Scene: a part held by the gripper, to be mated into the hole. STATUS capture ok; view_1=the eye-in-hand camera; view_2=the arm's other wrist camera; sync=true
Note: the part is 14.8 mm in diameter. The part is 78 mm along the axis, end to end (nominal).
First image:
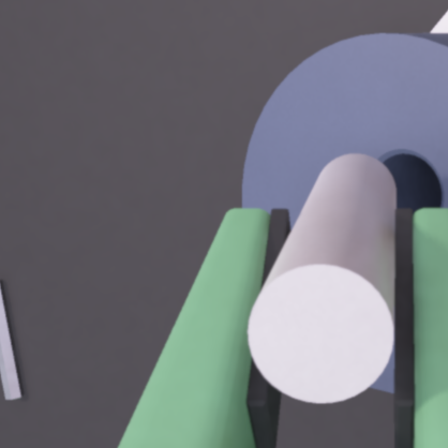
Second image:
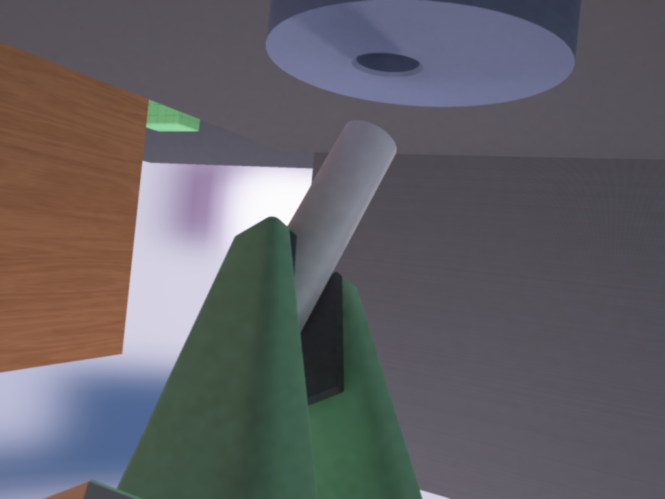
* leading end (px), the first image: (355,193)
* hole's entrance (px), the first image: (403,194)
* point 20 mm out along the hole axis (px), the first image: (350,210)
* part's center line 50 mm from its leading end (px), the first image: (338,264)
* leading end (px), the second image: (370,140)
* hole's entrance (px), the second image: (387,65)
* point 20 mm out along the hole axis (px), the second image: (379,144)
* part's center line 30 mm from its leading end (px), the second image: (316,235)
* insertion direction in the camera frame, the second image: [0.10, -0.99, 0.00]
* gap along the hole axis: 18.8 mm
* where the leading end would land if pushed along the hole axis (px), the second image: (377,67)
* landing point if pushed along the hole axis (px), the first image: (405,179)

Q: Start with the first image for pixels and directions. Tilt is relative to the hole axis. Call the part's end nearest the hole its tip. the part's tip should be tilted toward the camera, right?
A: yes

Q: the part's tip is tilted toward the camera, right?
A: no

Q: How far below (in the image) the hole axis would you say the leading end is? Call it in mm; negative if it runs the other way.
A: -2.7

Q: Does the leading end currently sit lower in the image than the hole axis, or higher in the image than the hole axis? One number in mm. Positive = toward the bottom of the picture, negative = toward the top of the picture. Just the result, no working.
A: -2.7

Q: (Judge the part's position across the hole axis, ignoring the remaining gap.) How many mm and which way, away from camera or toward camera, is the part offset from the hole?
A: 1.3 mm toward the camera.

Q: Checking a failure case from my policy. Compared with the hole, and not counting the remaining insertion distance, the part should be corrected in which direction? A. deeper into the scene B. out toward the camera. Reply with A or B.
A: A

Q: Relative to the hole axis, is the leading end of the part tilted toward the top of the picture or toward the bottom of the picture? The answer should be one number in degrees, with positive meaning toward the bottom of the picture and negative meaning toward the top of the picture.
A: -10

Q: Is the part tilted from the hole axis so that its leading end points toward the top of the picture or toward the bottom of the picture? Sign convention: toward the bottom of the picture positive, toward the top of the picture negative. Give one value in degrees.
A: -10

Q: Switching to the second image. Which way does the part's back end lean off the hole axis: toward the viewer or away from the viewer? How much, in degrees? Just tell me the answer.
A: toward, 22°
